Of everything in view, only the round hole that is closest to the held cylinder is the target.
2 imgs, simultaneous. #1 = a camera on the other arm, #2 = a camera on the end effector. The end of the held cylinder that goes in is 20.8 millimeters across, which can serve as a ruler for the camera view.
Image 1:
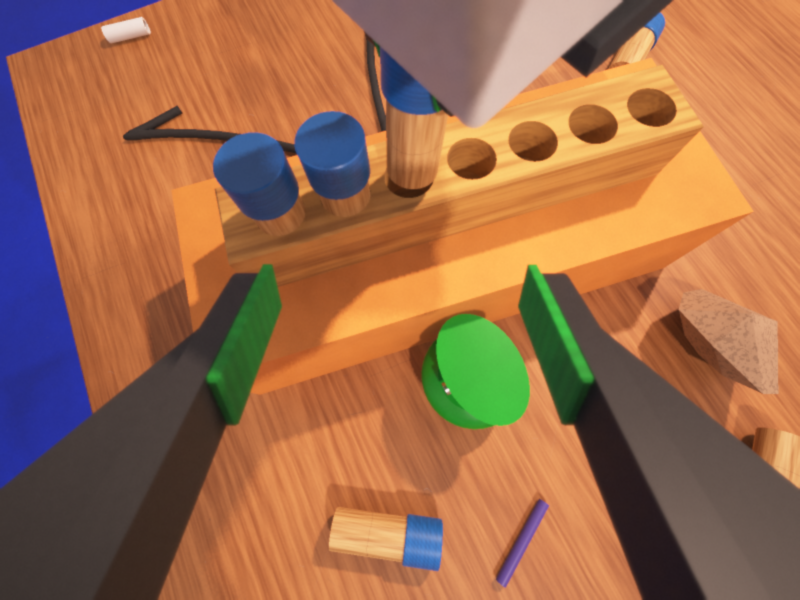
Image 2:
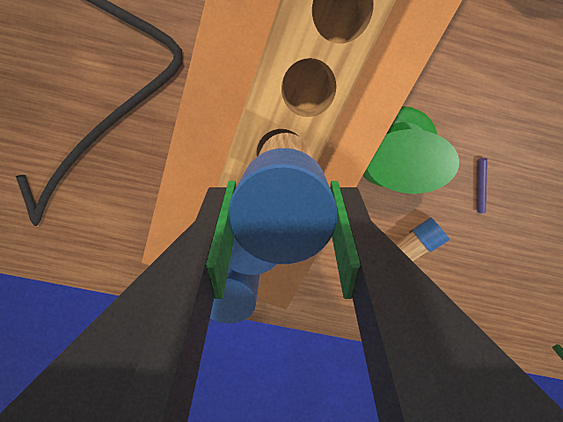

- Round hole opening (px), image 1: [409, 176]
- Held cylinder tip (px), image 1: [412, 167]
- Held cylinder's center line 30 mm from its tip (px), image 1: [417, 107]
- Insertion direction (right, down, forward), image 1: [0.03, 0.30, 0.95]
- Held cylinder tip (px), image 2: [285, 159]
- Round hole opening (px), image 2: [281, 154]
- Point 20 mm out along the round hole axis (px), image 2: [279, 169]
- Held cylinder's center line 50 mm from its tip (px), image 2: [283, 206]
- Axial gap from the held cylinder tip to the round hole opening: 8.0 mm
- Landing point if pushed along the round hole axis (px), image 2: [285, 153]
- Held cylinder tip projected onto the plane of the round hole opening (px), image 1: [412, 179]

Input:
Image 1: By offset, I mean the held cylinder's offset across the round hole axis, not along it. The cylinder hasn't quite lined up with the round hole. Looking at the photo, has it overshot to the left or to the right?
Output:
It has overshot to the right.

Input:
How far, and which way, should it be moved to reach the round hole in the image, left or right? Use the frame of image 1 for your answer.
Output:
1.3 mm left

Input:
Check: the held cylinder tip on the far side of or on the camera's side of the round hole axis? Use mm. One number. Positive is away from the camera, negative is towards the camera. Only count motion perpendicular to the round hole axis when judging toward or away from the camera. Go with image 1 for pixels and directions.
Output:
-1.4

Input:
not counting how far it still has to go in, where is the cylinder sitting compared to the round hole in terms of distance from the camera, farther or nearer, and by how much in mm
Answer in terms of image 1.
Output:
nearer, 1.4 mm

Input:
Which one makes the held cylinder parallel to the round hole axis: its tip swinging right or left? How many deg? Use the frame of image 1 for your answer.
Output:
Right, 3.1°

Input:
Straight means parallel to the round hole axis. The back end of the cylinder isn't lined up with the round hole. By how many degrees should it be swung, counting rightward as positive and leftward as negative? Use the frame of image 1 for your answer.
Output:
-3.1°

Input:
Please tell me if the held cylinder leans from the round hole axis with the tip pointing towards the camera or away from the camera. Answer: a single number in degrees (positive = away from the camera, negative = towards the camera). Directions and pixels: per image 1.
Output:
-2.3

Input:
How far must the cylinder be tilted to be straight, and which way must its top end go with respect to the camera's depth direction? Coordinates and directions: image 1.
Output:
2.3 degrees, top end toward the camera

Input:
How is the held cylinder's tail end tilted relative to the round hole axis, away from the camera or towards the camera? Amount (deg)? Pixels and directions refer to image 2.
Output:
Towards, 3.9°

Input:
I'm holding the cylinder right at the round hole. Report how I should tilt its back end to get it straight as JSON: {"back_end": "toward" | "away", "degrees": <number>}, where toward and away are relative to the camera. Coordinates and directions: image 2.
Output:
{"back_end": "away", "degrees": 3.9}
